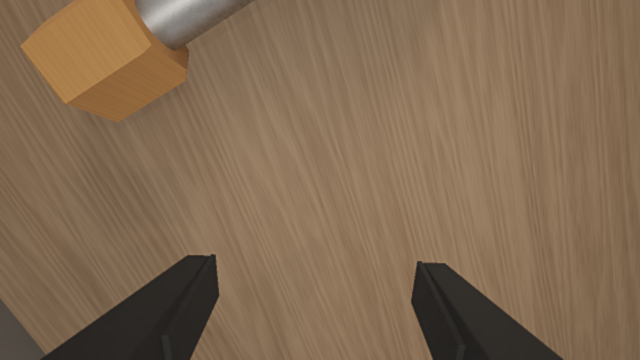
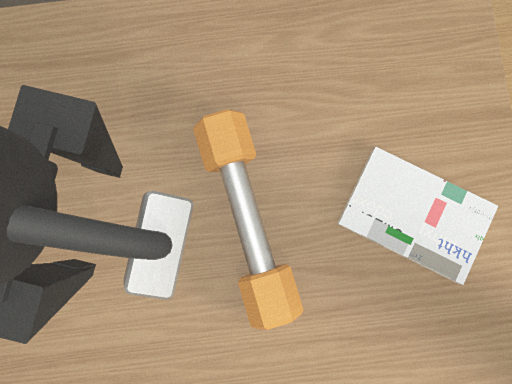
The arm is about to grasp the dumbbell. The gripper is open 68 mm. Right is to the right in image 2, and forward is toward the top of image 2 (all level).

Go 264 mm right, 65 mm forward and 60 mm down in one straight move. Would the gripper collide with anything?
No.
